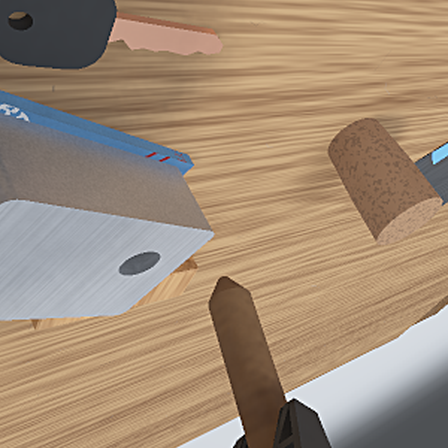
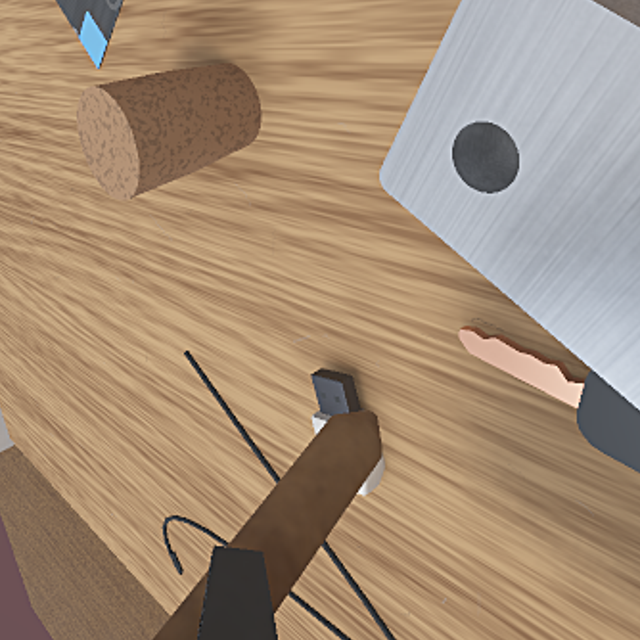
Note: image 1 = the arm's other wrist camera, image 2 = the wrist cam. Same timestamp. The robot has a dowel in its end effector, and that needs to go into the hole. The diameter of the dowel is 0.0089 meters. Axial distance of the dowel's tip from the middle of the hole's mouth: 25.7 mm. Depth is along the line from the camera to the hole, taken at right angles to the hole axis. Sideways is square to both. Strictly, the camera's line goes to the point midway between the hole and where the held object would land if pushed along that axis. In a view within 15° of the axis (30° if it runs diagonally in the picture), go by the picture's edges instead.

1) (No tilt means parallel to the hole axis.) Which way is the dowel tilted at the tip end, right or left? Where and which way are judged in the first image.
Right
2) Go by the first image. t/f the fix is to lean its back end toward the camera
false
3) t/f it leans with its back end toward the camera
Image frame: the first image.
true
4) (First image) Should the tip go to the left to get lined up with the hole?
Yes
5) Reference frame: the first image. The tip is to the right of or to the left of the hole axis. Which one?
Right
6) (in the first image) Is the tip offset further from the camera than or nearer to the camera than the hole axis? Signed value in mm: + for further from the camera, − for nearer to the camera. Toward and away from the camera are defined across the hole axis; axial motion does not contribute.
-29.3
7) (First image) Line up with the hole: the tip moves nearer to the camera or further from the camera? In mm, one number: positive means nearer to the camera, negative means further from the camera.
-29.3
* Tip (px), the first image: x=223, y=279
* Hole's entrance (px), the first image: x=139, y=263
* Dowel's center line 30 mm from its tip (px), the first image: x=263, y=410
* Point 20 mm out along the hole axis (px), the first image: x=171, y=327
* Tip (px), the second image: x=371, y=416
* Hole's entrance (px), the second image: x=484, y=157
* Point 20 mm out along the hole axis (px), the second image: x=397, y=199
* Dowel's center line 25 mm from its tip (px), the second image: x=279, y=539
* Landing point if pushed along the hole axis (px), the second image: x=472, y=344
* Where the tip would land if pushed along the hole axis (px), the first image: x=172, y=185
